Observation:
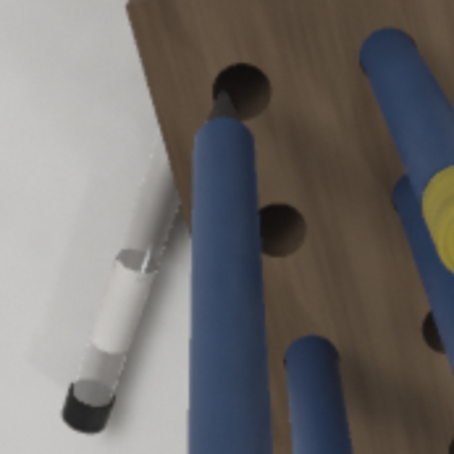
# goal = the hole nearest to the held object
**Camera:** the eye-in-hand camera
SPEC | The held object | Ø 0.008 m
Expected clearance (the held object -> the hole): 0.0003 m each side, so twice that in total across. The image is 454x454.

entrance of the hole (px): (241, 92)
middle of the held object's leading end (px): (223, 92)
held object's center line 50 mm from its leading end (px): (226, 271)
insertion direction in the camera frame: [-0.01, -0.44, 0.90]
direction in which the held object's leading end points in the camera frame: [-0.02, -0.61, 0.80]
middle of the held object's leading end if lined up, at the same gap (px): (241, 96)
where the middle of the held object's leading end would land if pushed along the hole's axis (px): (223, 87)
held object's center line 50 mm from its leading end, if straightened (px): (220, 192)
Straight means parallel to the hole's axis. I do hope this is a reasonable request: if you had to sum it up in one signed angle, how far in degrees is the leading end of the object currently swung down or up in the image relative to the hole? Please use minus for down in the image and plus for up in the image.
+10.9°
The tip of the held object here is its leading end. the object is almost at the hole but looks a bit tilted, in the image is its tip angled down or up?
its tip is angled up.
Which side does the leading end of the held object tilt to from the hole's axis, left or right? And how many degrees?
left, 0.7°
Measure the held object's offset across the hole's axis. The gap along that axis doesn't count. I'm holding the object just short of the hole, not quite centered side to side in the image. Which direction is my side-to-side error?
Leftward.
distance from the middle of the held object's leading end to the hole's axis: 2.7 mm
